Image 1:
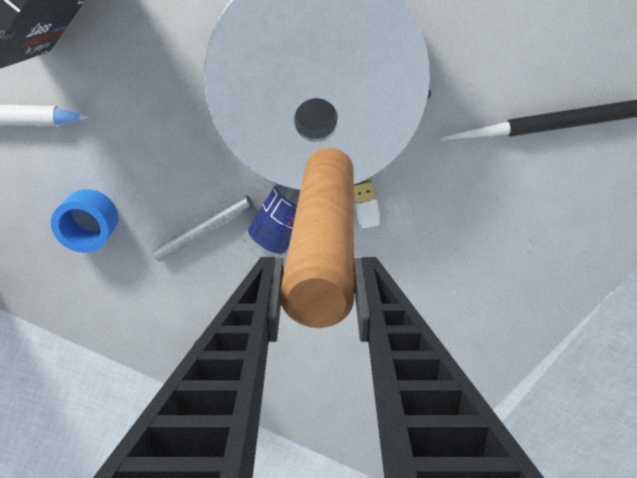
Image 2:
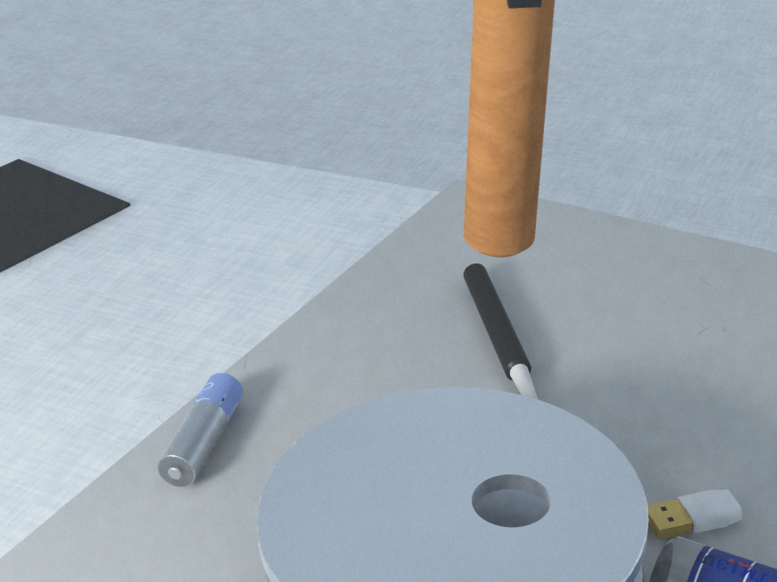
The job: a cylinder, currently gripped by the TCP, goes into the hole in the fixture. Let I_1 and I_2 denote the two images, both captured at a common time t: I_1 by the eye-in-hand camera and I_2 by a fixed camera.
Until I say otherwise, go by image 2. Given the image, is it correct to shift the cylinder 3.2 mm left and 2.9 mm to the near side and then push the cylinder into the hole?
Not yet. That move goes the wrong way. Tilt the cylinder's back end 3 degrees left and 4 degrees to the far side, pivoting on its tip. Shift the cylinder 3.2 mm right and 2.9 mm to the near side. Then slide it straight in.
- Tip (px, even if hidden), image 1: [329, 168]
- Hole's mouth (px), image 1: [316, 120]
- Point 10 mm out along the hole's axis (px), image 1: [316, 125]
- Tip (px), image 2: [498, 241]
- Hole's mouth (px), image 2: [511, 500]
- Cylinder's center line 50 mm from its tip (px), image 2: [510, 63]
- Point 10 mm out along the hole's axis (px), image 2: [511, 473]
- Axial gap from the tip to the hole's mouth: 84.7 mm
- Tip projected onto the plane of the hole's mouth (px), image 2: [500, 493]
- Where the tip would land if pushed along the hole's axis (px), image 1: [322, 114]
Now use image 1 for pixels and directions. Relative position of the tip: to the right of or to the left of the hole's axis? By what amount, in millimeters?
Right, 3.2 mm
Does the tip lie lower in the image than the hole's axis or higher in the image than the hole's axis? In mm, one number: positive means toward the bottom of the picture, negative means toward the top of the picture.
-2.9
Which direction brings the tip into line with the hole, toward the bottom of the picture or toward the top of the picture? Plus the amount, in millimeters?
Down, 2.9 mm
